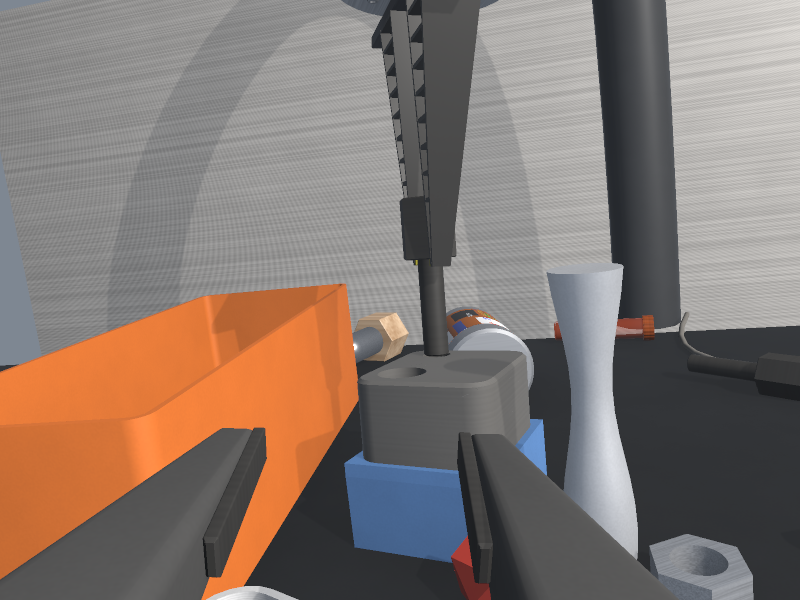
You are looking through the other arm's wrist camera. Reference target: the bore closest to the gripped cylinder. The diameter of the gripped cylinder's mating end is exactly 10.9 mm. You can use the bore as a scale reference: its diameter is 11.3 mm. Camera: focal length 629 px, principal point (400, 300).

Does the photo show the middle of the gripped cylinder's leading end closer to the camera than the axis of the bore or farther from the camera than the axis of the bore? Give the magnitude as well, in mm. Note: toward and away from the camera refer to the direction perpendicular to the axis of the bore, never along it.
Hard to tell from this view: somewhere between 8.0 mm closer and 3.0 mm farther. A closer look or another angle would help.
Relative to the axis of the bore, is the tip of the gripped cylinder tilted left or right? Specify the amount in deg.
0 degrees
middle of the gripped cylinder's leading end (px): (436, 354)
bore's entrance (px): (436, 354)
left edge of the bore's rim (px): (423, 355)
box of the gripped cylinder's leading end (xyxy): [425, 352, 447, 356]
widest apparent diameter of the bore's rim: 26 px
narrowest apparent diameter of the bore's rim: 5 px
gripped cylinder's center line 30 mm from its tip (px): (431, 286)
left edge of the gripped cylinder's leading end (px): (425, 355)
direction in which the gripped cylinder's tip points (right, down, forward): [0.08, 0.99, 0.09]
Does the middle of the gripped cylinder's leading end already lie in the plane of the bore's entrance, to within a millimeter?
yes
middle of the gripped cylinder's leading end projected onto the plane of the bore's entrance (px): (436, 354)
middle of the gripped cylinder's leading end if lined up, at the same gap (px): (436, 354)
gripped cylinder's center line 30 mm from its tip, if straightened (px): (431, 286)
